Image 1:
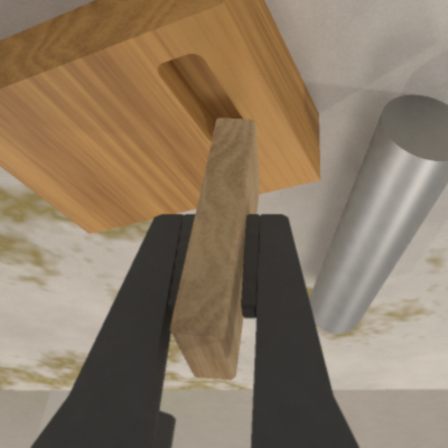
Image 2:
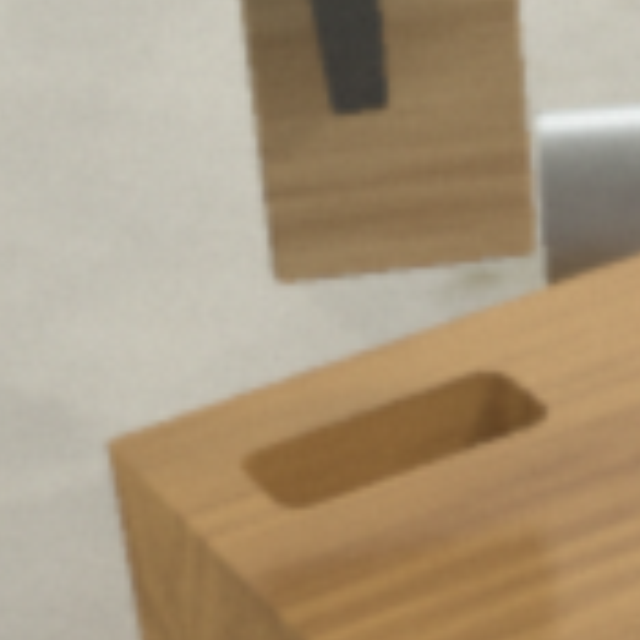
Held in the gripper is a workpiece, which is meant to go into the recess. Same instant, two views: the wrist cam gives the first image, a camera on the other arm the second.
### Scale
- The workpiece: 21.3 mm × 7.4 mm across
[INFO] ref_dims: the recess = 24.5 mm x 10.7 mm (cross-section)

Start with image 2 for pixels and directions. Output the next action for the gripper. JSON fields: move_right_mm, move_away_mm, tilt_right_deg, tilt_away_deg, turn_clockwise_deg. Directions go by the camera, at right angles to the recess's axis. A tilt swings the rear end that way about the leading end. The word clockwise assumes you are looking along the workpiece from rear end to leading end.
{"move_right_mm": -2.5, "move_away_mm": -8.3, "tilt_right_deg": -1, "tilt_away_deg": 2, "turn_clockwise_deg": -23}

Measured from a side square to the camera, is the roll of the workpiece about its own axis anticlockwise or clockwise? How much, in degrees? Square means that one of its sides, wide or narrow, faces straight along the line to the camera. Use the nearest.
2.5° anticlockwise
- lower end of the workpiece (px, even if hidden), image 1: [240, 154]
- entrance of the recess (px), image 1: [206, 102]
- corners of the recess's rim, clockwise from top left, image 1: [152, 66], [198, 50], [253, 134], [212, 145]
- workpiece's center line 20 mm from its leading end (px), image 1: [226, 239]
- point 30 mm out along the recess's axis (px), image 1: [182, 217]
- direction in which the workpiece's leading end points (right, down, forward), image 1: [0.07, -0.78, 0.62]
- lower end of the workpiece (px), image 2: [402, 250]
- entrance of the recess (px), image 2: [395, 438]
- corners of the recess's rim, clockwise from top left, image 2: [230, 459], [496, 364], [559, 417], [288, 515]
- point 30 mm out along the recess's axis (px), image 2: [352, 98]
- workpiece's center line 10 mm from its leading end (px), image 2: [392, 139]
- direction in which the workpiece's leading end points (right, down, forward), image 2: [0.07, 0.77, 0.63]
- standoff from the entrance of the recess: 12.2 mm
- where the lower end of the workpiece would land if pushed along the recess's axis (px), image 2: [418, 383]
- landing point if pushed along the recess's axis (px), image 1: [245, 112]

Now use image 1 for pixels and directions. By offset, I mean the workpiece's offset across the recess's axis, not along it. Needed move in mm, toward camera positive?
0.9 mm

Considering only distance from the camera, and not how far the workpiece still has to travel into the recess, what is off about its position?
It is too far from the camera

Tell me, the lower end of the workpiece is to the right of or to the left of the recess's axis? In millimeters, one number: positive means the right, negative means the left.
+8.6

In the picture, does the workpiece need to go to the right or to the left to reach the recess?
It needs to go to the left.
